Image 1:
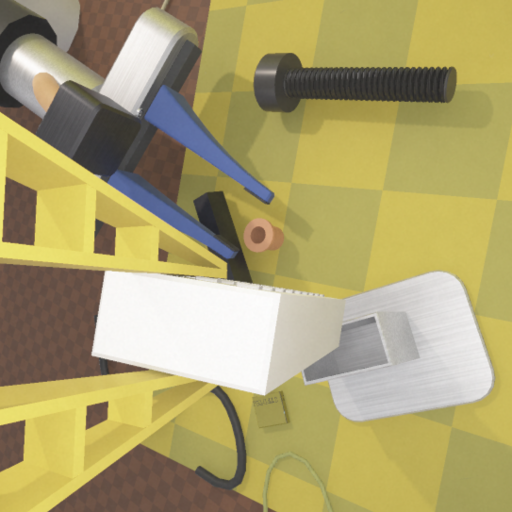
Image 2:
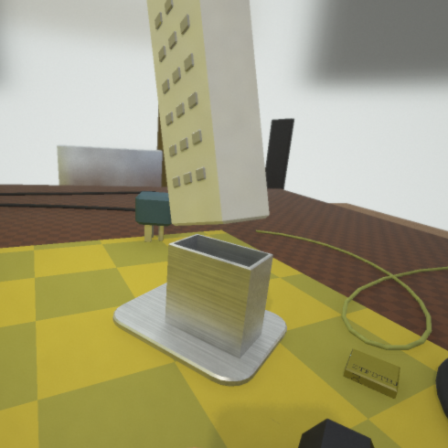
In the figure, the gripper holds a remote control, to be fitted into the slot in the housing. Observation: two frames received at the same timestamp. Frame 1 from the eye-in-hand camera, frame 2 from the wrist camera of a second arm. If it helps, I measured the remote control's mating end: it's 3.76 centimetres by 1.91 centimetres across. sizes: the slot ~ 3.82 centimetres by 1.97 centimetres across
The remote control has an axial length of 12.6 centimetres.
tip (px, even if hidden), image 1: [297, 315]
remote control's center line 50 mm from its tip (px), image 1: [269, 317]
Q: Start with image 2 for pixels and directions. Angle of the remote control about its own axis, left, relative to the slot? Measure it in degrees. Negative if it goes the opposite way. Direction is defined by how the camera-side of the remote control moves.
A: 26
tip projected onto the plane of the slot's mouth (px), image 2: [212, 263]
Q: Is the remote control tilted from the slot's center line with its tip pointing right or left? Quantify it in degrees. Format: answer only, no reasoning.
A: right, 11°
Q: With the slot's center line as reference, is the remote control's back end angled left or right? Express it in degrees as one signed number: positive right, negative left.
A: -11
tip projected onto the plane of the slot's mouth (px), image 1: [314, 314]
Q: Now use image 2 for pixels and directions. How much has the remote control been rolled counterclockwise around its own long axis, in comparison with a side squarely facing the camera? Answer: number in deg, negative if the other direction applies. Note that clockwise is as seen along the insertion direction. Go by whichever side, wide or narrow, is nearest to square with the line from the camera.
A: 33
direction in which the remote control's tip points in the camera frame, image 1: [0.32, 0.06, 0.95]
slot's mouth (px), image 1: [339, 350]
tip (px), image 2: [215, 222]
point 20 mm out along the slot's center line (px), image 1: [319, 353]
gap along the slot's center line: 16.8 mm
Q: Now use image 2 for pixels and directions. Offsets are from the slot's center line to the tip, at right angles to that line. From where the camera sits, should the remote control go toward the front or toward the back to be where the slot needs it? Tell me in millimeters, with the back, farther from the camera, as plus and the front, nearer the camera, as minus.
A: +18.6 mm
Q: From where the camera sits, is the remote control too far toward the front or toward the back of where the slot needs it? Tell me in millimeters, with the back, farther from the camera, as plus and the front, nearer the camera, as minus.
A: -18.6 mm
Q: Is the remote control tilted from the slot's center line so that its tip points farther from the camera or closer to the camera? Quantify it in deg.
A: closer, 12°
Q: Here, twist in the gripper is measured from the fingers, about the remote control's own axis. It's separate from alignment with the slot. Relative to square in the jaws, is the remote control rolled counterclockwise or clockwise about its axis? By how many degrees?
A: clockwise, 7°
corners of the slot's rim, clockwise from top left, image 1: [295, 338], [374, 316], [388, 363], [306, 381]
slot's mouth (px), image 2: [220, 248]
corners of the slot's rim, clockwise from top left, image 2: [173, 243], [197, 234], [268, 254], [249, 267]
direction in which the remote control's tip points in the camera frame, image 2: [0.11, 0.99, 0.06]
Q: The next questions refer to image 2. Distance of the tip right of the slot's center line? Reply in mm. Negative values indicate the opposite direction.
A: -2.7
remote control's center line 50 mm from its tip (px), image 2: [201, 86]
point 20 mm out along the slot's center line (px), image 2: [224, 205]
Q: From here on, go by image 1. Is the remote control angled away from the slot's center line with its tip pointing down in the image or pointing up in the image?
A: up
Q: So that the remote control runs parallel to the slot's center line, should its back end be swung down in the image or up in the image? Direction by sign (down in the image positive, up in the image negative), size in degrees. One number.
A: -2
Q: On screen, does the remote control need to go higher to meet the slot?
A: No
